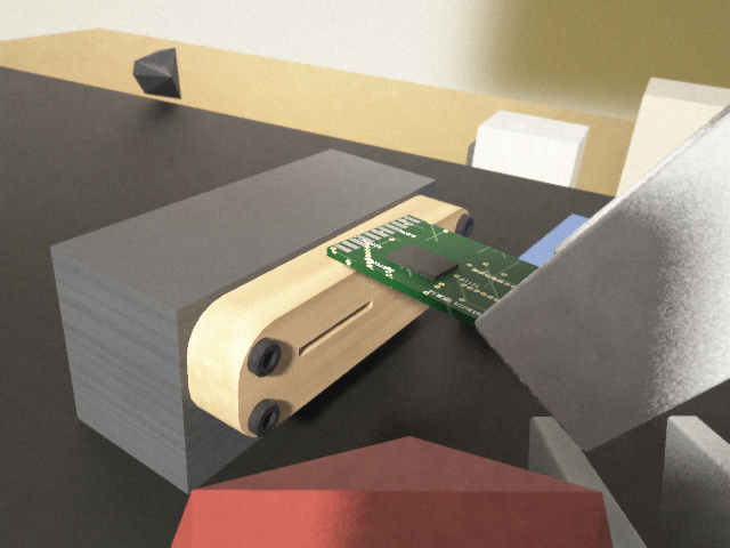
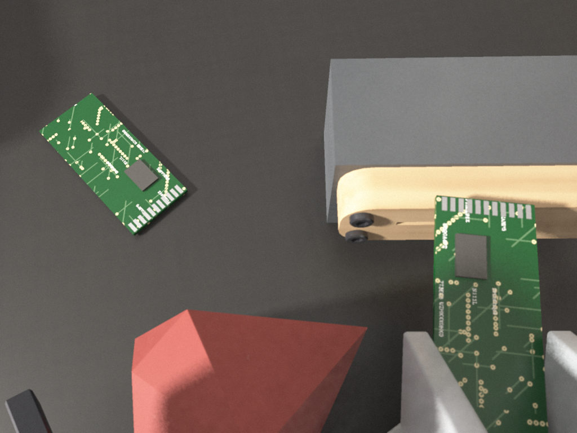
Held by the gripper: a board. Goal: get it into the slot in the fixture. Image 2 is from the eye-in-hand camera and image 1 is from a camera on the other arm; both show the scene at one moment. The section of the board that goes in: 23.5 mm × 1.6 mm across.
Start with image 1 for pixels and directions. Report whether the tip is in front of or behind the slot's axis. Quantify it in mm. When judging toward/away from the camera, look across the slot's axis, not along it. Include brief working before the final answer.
Image 1: tip at (369, 233), slot at (338, 326)
Image 2: tip at (484, 200), slot at (439, 223)
Let g be the gap along the axis, d the offset away from image 1's camera, and s the offset downward in image 1
s ≈ -19.0 mm
In image 1 it looks -1.9 mm out along the axis: 0.88 g + 0.47 d + 0.04 s = -1.9
In image 2 it looks 11.0 mm across the axis (right is positive): 0.65 d - 0.76 s = 11.0
Solving: g = 1.5 mm, d = -5.3 mm
Answer: 5.3 mm in front
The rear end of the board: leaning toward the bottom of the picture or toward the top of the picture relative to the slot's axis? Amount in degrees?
4° down
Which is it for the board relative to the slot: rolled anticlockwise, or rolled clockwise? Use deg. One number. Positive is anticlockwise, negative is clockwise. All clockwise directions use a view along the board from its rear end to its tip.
0
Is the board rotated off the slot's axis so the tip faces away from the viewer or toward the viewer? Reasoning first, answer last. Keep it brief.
Tip at (369, 233)
20 mm back along its center line: (456, 271)
If it were straight, that would be at (463, 267)
The difference has a component of 4.2 px toward the viewer
At about 2.09 px/mm, that's 4.2 / 2.09 = 2.0 mm
Its rear end leans asin(2.0 / 20) = 6° that way, so its tip points away from the viewer
Answer: Away
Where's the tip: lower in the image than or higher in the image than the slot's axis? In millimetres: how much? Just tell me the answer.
19.0 mm higher
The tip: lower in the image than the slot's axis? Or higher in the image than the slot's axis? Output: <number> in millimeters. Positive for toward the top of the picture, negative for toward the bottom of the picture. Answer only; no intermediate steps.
+19.0
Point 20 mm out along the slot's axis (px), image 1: (425, 366)
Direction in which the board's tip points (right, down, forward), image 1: [-0.75, -0.36, 0.56]
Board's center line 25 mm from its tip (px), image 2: (486, 300)
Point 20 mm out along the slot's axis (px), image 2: (448, 293)
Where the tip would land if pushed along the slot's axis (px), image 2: (483, 195)
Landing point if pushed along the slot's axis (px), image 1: (362, 231)
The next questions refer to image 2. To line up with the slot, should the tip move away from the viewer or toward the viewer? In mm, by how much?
15.9 mm away
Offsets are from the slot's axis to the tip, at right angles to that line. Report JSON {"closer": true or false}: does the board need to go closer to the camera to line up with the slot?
{"closer": false}
